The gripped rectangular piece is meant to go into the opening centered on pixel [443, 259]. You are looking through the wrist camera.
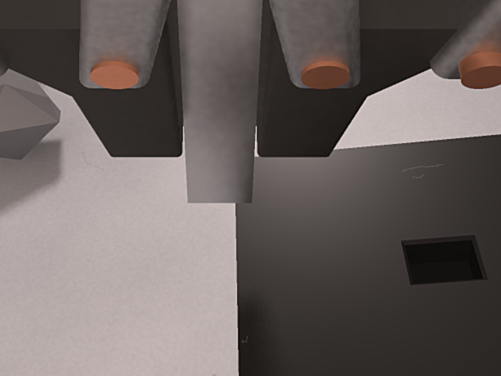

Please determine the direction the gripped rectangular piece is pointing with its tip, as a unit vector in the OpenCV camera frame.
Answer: [0.00, 0.72, 0.70]

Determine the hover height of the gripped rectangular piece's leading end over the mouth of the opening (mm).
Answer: 13.5

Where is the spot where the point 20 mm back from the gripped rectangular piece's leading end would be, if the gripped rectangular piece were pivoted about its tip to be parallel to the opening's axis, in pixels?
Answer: (198, 96)

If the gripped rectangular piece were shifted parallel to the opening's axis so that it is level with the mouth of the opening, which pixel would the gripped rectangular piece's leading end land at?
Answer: (231, 236)

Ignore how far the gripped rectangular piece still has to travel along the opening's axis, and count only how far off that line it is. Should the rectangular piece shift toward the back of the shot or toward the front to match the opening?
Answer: Toward the front

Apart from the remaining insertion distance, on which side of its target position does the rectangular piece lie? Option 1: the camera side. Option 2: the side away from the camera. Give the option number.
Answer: 2

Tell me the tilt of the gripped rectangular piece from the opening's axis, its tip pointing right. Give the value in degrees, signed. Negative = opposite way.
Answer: -8

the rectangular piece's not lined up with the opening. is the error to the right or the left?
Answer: to the left

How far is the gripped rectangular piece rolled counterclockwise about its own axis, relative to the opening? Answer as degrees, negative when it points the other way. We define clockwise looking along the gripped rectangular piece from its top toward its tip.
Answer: 0
